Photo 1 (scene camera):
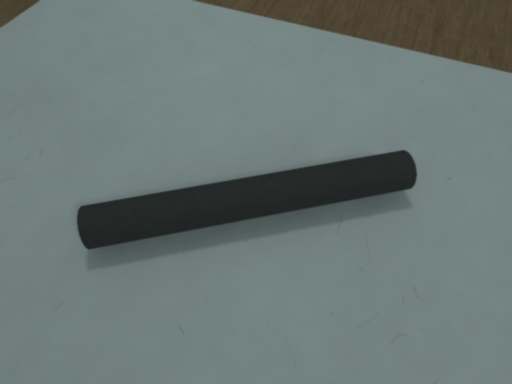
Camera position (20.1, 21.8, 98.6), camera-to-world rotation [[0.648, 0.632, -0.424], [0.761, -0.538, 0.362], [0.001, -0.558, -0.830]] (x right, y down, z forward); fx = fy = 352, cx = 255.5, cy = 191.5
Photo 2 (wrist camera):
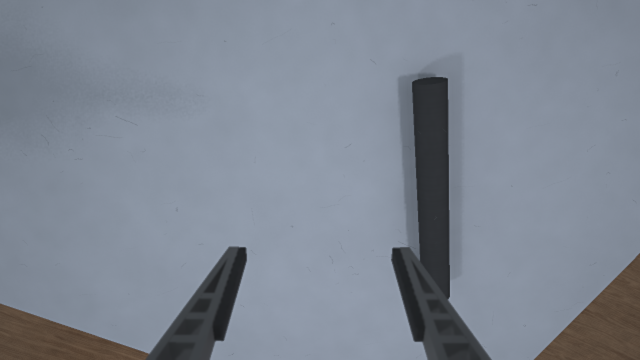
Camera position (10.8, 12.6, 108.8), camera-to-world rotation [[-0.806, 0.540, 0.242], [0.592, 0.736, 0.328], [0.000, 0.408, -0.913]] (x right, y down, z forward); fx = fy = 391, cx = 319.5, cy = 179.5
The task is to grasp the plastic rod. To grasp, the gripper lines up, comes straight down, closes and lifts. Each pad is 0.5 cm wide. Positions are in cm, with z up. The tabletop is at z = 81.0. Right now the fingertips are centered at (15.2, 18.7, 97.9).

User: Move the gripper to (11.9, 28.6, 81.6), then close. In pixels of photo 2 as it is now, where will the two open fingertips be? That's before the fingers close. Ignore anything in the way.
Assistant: (399, 196) and (461, 196)

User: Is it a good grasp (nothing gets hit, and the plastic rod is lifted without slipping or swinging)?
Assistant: Yes.
